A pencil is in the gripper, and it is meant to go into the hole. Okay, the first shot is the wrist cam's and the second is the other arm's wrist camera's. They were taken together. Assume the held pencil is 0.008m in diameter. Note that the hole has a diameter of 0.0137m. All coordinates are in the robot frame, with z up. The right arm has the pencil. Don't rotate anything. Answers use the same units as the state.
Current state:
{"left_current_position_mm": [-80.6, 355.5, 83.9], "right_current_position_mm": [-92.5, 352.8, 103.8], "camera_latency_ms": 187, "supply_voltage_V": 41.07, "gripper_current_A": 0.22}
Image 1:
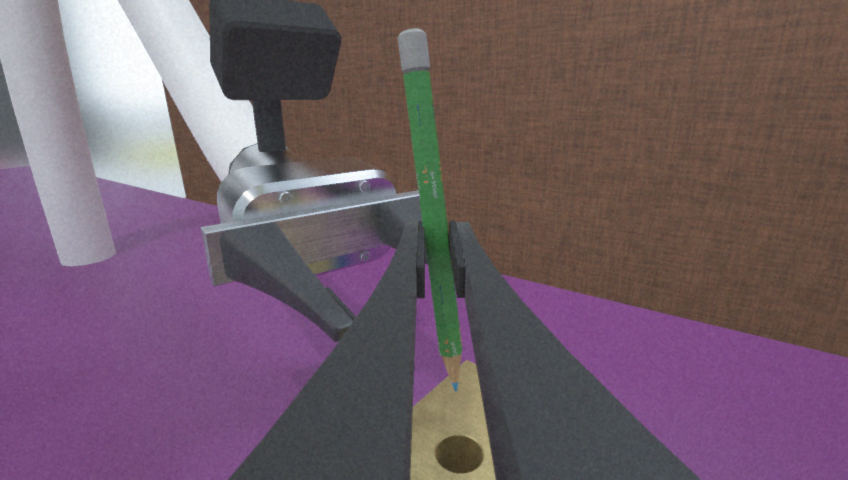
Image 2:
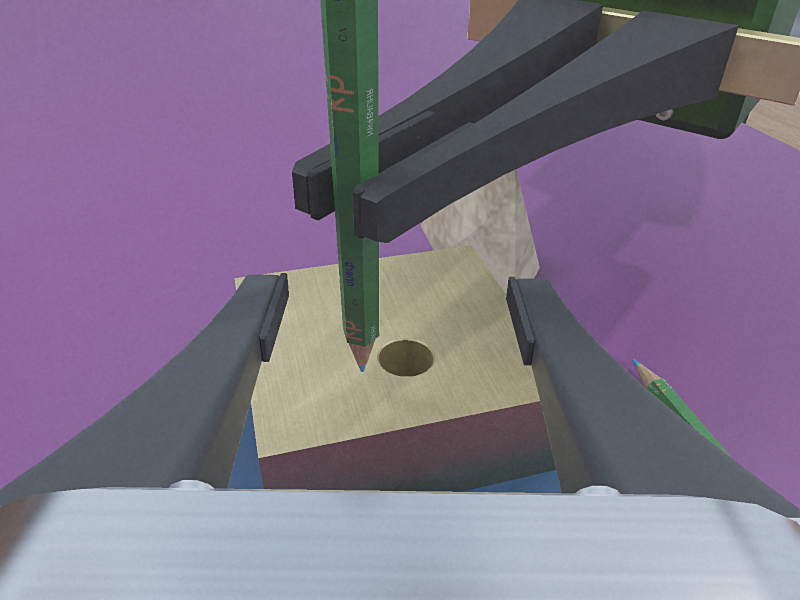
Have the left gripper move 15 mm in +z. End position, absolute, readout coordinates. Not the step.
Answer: [-80.6, 355.5, 98.9]
